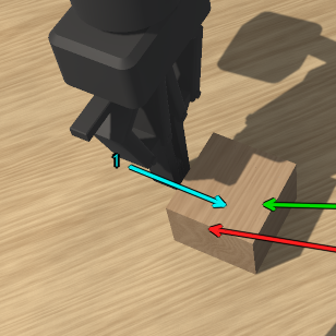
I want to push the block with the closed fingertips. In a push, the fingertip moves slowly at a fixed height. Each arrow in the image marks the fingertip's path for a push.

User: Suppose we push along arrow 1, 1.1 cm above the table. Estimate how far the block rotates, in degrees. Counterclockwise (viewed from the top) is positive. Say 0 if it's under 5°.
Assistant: 0
